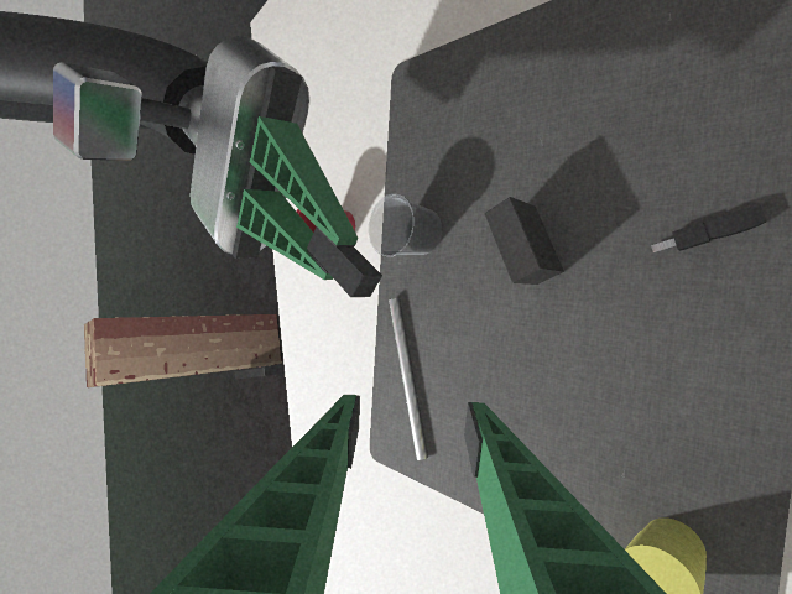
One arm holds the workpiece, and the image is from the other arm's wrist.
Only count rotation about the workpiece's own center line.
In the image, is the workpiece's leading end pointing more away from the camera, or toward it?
toward
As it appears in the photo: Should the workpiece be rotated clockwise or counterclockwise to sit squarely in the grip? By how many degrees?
counterclockwise, 8 degrees
